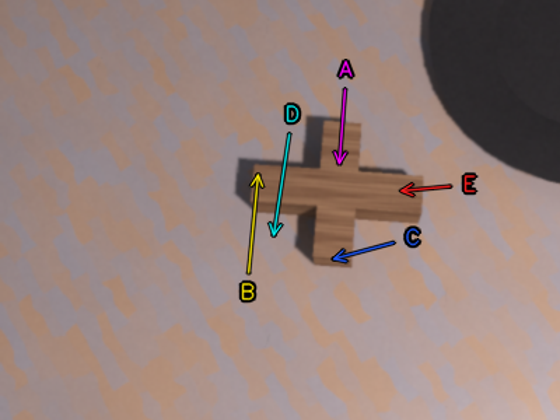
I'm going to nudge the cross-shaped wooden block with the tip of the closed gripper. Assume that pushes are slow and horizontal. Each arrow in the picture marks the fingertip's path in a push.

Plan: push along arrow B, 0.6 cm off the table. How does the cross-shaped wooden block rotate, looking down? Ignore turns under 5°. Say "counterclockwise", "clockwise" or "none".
clockwise
